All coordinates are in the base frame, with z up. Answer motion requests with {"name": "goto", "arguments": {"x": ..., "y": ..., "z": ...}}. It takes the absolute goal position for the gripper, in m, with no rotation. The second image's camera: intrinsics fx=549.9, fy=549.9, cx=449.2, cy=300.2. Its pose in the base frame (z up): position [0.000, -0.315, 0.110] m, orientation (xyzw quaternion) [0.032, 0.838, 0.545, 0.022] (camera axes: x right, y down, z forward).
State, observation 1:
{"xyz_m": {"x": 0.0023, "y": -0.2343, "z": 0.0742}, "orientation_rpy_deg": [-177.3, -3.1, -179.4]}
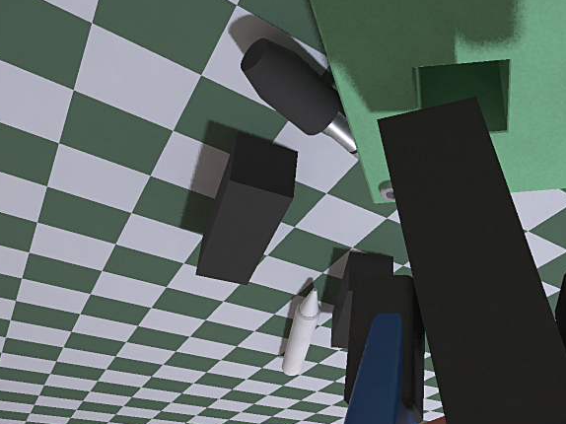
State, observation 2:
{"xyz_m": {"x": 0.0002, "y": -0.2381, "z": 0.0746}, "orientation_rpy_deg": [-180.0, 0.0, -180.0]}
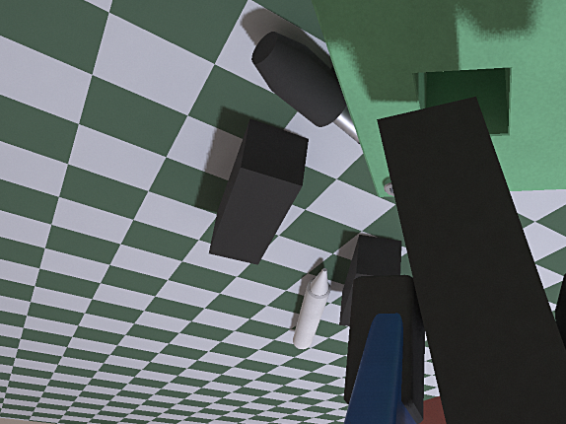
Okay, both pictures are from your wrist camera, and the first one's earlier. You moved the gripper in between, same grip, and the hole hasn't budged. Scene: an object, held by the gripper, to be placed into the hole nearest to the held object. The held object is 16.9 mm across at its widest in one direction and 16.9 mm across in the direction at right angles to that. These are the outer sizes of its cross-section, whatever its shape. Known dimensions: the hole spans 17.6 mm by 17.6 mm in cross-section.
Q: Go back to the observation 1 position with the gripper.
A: {"name": "goto", "arguments": {"x": 0.0023, "y": -0.2343, "z": 0.0742}}

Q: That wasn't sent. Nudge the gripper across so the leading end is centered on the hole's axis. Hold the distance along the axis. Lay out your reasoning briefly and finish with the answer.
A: Now at {"x": 0.0002, "y": -0.2381, "z": 0.0746}
Move by {"x": -0.0056, "y": 0.0053, "z": 0.0000}
x: 0.0002 - 0.0056 = -0.0054
y: -0.2381 + 0.0053 = -0.2328
z: 0.0746 + 0.0000 = 0.0746
=> {"name": "goto", "arguments": {"x": -0.0054, "y": -0.2328, "z": 0.0746}}

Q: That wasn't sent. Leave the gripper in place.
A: {"name": "goto", "arguments": {"x": 0.0002, "y": -0.2381, "z": 0.0746}}
